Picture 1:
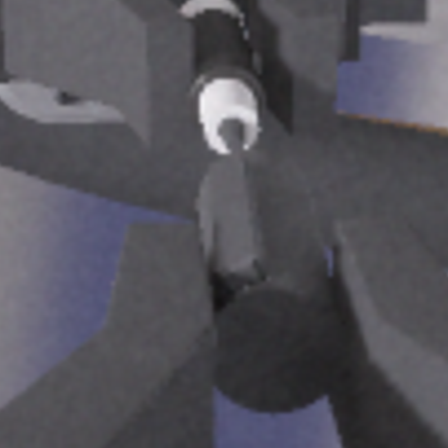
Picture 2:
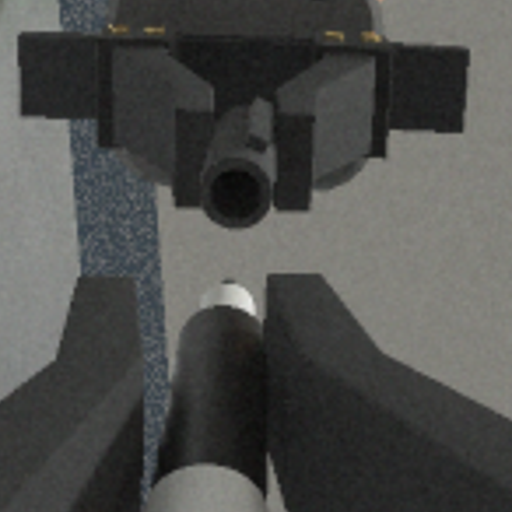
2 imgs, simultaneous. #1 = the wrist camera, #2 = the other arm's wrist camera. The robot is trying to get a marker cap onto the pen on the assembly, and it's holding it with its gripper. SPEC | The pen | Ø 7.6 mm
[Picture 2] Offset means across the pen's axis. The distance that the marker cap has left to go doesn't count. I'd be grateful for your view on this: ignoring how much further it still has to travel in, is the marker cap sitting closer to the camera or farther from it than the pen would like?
closer
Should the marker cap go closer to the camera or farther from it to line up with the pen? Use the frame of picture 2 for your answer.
Farther
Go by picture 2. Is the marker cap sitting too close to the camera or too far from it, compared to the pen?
Too close
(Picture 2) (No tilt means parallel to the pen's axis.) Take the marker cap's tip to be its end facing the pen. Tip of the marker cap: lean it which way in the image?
Right
